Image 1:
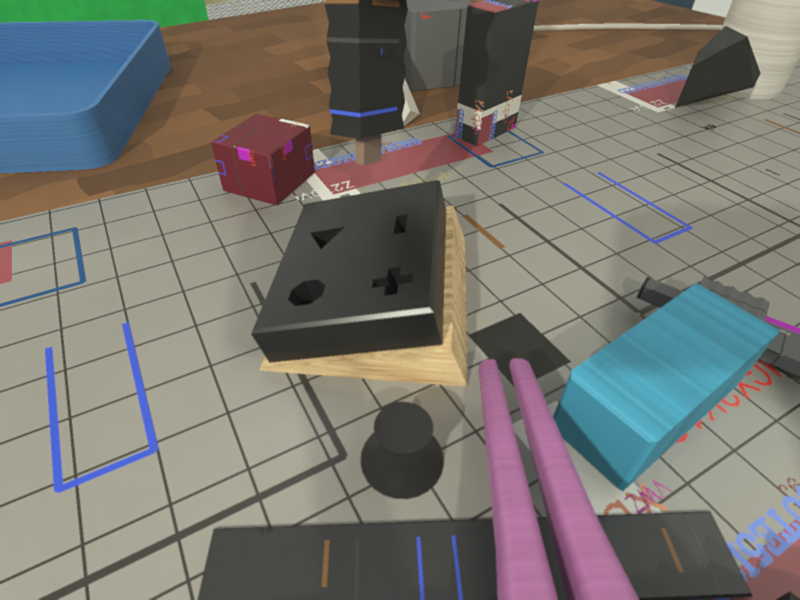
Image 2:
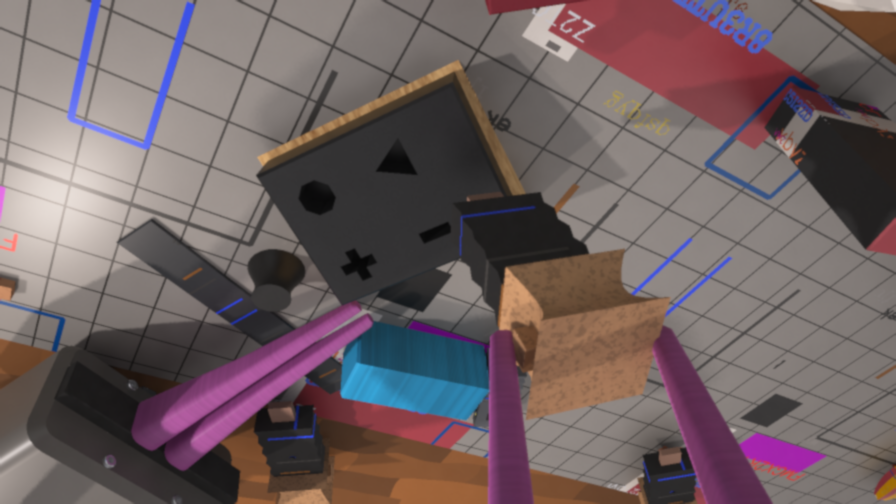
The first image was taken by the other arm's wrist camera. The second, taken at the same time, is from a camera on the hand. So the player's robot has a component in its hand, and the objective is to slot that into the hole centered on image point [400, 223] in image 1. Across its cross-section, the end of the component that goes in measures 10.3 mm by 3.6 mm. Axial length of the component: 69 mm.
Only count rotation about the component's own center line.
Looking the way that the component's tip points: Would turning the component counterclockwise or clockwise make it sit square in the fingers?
counterclockwise

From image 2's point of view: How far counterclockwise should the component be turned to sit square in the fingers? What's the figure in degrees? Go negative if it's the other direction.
+5
